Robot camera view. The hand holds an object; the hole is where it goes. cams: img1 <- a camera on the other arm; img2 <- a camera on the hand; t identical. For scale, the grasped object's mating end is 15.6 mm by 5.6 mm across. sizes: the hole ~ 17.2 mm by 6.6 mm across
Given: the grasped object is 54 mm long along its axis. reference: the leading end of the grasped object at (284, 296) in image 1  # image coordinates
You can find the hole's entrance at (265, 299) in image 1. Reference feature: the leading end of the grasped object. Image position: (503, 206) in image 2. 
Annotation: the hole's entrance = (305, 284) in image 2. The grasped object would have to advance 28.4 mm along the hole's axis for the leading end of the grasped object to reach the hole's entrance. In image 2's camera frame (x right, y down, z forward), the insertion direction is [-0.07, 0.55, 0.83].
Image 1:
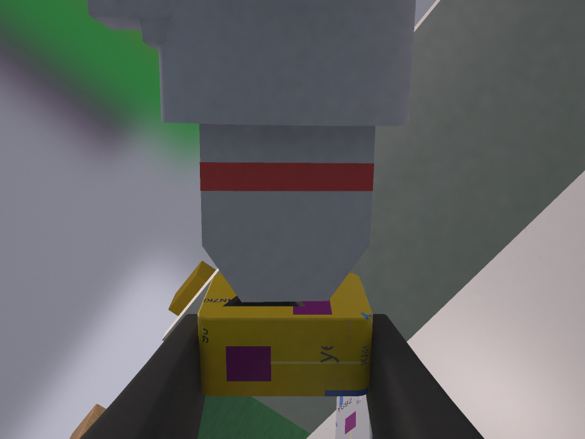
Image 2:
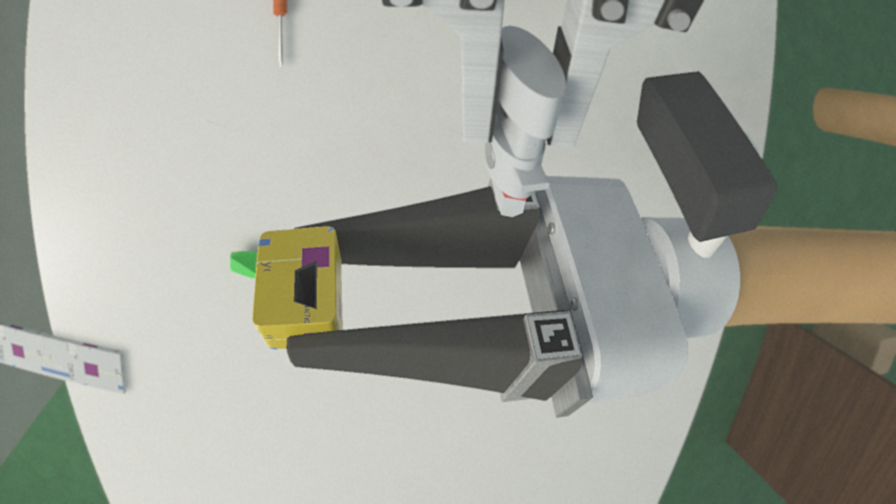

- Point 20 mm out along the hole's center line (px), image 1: (264, 217)
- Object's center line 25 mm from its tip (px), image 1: (287, 34)
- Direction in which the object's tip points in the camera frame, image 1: [-0.01, 0.98, 0.20]
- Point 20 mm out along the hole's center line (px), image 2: (294, 251)
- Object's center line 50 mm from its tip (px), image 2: (527, 70)
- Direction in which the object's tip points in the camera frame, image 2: [-0.03, 0.56, 0.83]
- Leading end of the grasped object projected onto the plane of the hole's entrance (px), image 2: (490, 257)

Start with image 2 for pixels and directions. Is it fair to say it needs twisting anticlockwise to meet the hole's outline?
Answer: No

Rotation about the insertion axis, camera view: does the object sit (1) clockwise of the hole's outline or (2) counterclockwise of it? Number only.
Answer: 2

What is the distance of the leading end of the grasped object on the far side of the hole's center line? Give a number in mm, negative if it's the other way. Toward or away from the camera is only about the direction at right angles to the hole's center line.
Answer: 9.4

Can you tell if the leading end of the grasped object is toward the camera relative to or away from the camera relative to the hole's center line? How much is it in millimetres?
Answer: Away, 9.4 mm

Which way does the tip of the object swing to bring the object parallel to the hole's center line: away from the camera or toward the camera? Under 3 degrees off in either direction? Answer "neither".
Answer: neither

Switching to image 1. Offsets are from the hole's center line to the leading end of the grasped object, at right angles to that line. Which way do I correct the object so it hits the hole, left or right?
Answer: left

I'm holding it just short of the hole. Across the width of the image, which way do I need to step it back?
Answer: To the left.

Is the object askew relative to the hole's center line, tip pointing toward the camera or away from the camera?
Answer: Toward

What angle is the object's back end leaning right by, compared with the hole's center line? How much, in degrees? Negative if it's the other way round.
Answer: 0.9
